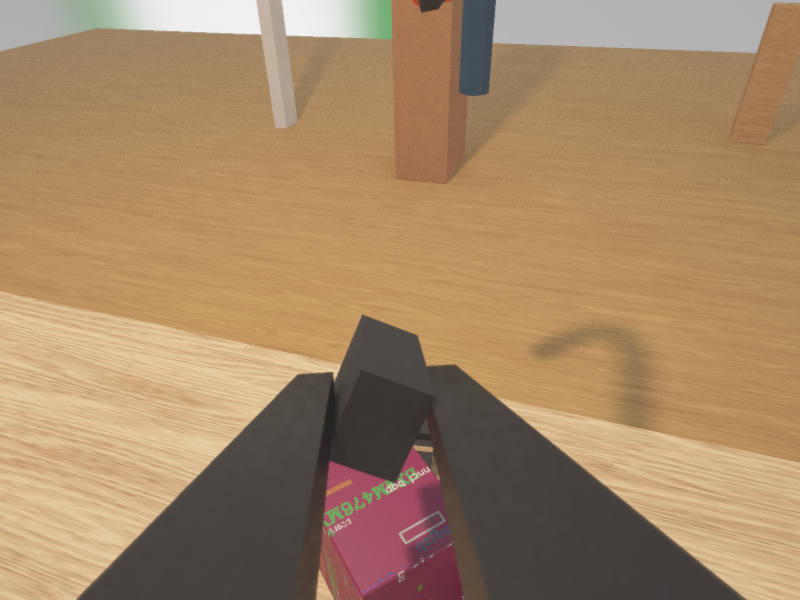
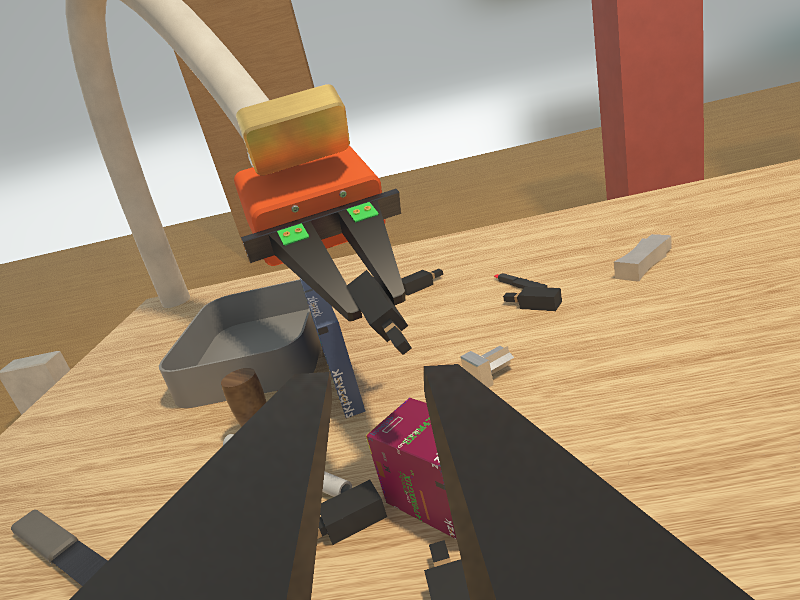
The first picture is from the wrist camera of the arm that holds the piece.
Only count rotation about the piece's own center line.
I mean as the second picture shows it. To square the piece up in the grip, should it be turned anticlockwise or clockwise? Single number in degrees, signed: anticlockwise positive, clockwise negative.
-25

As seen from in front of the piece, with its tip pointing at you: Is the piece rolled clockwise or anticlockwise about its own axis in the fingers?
anticlockwise

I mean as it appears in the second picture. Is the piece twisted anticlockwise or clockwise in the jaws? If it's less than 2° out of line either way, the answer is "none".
anticlockwise

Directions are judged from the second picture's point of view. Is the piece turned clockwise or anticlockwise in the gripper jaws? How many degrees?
anticlockwise, 25°
